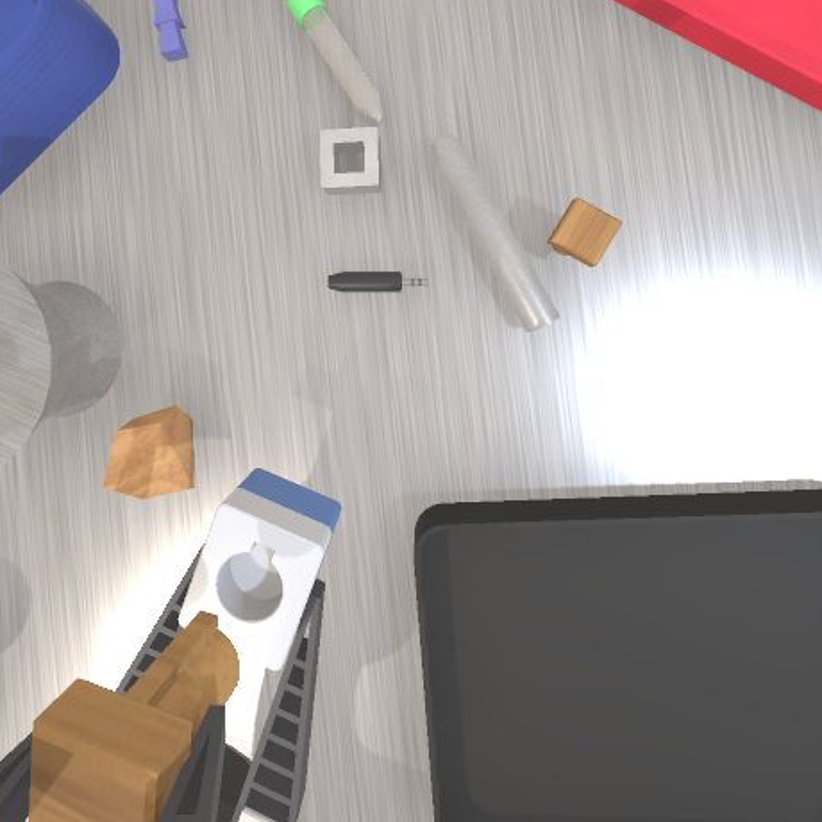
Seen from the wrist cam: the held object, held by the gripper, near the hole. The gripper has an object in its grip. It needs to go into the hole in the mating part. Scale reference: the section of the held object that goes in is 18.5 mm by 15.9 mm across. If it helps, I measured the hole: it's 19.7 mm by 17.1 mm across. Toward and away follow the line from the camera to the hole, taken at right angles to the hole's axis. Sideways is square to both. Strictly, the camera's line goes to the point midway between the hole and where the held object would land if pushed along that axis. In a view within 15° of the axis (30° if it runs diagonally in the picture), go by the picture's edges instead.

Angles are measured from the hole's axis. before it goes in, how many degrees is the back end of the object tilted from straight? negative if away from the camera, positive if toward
-6°

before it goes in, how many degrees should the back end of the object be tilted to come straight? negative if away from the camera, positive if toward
+6°

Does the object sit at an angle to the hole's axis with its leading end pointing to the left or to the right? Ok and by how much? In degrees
6° right

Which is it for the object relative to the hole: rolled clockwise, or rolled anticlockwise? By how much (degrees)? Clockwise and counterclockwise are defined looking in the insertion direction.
15° anticlockwise

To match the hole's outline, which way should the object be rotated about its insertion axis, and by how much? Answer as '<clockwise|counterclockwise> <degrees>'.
clockwise 15

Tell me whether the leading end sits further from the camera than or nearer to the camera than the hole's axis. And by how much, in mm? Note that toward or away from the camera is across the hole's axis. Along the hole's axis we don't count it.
2 mm further

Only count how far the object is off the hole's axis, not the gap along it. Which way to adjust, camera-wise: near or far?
Near.
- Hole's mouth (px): (248, 587)
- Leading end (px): (208, 659)
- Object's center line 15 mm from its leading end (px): (156, 726)
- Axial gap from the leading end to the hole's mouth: 20 mm
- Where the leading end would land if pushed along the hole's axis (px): (245, 596)
